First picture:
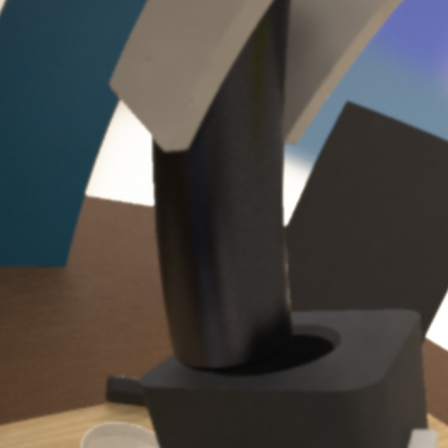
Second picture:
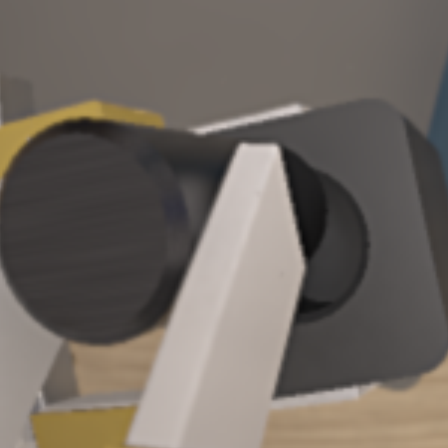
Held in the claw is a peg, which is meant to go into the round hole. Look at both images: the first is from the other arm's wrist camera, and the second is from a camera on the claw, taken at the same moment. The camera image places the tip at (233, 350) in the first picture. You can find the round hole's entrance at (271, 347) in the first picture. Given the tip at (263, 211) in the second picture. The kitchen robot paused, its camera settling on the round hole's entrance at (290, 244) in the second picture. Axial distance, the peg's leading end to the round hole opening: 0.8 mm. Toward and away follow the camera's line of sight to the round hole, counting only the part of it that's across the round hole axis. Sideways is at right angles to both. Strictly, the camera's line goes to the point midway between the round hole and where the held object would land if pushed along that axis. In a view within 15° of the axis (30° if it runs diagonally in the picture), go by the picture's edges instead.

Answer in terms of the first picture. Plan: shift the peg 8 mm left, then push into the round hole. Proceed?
Not yet. That move goes the wrong way. Tilt the peg's tail end 2° left and 3° to the far side, pivoting on its tip. Shift the peg 8 mm right. Then push it straight in.
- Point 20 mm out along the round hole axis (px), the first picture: (257, 252)
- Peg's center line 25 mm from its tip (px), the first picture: (220, 229)
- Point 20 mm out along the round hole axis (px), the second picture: (259, 246)
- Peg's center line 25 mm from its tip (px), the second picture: (219, 216)
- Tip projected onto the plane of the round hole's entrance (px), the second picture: (264, 211)
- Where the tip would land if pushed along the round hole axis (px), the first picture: (234, 354)
